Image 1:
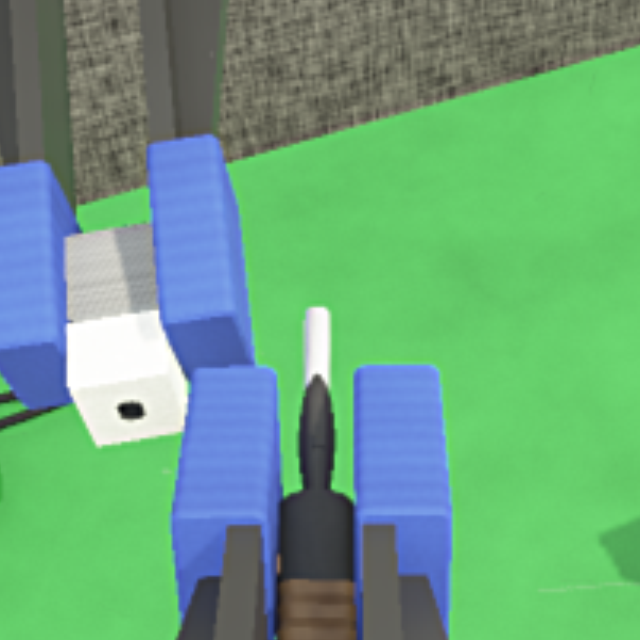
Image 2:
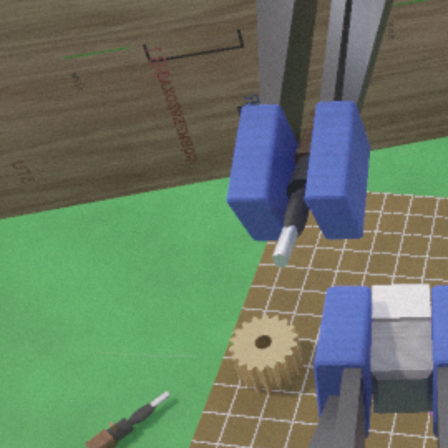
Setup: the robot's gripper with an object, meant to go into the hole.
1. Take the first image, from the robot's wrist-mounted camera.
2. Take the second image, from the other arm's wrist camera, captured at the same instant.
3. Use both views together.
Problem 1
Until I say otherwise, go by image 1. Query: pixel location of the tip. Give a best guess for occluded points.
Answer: [316, 315]
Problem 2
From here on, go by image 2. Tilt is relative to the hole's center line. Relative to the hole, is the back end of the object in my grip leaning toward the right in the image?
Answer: Yes
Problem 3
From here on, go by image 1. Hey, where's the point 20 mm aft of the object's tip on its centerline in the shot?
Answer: [316, 465]
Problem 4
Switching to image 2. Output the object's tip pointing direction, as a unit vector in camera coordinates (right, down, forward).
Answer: [-0.09, 0.65, -0.76]
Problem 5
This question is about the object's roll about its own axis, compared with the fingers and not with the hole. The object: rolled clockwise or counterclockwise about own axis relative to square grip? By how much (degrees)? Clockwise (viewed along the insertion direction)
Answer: Can't tell exactly from this view: probably between 18.0° clockwise and 14.0° counterclockwise. I'd look again from closer, or from another side.
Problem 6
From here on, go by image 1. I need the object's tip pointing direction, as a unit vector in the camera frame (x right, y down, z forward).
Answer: [-0.01, -0.87, 0.50]
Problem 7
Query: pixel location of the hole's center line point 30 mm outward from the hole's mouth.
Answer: [143, 625]
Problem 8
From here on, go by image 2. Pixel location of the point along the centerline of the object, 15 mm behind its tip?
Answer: [295, 219]
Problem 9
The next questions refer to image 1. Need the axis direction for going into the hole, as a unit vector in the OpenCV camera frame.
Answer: [-0.13, -0.83, 0.54]
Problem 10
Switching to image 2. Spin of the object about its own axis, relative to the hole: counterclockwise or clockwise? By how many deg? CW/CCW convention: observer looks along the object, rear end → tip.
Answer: Hard to tell from this view: somewhere between 18.0° clockwise and 14.0° counterclockwise. I'd look again from closer, or from another side.
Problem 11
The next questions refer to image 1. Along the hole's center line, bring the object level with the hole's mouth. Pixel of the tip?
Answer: [316, 311]
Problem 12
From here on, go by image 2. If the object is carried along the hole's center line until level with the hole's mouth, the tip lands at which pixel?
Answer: [279, 262]
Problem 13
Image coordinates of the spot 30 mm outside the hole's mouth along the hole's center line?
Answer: [400, 222]
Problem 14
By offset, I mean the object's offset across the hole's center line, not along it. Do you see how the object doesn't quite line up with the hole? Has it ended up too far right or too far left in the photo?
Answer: It's ended up too far left.
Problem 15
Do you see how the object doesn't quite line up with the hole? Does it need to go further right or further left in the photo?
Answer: It needs to go further right.
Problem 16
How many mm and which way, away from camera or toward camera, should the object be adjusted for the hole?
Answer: 11 mm away from the camera.
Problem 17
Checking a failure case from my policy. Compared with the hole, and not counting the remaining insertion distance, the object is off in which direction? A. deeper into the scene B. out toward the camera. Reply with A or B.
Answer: B
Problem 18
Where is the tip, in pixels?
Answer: [279, 260]
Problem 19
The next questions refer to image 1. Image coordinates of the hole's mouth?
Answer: [131, 410]
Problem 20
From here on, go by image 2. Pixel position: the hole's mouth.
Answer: [401, 306]
